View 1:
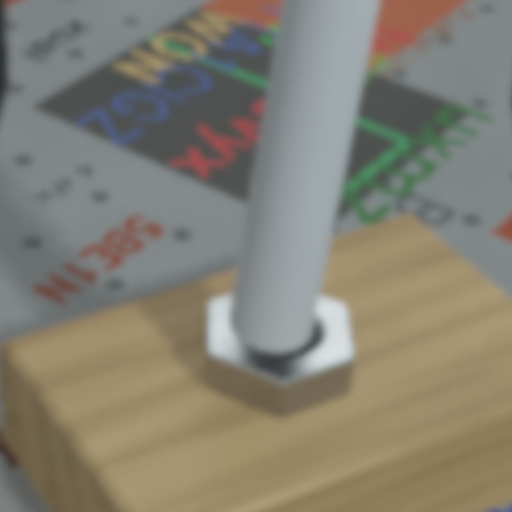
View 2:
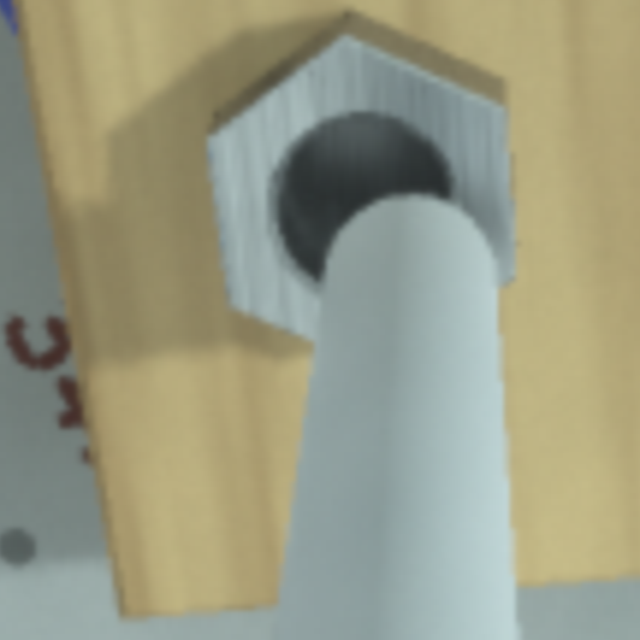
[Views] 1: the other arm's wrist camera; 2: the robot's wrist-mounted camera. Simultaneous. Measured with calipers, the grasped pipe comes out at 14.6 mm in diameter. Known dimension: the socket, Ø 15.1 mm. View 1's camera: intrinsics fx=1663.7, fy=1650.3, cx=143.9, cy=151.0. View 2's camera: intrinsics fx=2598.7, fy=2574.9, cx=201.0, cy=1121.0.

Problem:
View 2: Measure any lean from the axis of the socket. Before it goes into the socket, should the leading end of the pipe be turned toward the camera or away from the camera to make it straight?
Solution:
toward
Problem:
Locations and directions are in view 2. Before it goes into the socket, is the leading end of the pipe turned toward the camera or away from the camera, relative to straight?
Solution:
away
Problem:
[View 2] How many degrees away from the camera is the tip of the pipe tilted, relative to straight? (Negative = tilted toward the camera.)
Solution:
5°
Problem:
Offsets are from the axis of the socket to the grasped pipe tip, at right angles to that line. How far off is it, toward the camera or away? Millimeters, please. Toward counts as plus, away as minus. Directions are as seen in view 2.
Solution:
-4 mm
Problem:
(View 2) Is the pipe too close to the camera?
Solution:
No.
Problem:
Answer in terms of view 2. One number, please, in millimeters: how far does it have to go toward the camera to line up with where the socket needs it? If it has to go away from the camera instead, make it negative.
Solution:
+4 mm
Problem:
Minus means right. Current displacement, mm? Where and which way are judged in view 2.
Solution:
-5 mm
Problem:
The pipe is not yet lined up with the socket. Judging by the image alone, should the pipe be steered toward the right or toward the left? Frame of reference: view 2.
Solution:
Toward the left
